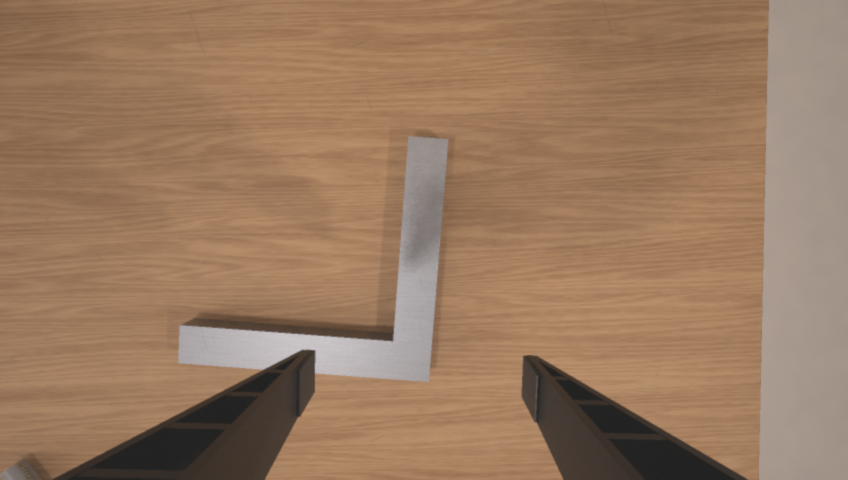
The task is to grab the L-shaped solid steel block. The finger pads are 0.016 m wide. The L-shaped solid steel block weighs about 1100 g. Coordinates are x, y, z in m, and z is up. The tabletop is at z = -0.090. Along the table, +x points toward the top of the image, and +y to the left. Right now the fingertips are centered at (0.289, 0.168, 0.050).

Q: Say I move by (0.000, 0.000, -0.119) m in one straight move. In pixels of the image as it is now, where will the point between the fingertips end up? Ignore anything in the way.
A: (420, 304)

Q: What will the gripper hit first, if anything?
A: Nothing

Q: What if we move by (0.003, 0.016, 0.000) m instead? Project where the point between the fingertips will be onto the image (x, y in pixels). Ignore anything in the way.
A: (377, 367)

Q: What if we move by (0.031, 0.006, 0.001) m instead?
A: (402, 293)

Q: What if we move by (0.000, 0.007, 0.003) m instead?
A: (398, 376)

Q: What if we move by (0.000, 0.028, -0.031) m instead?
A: (356, 347)
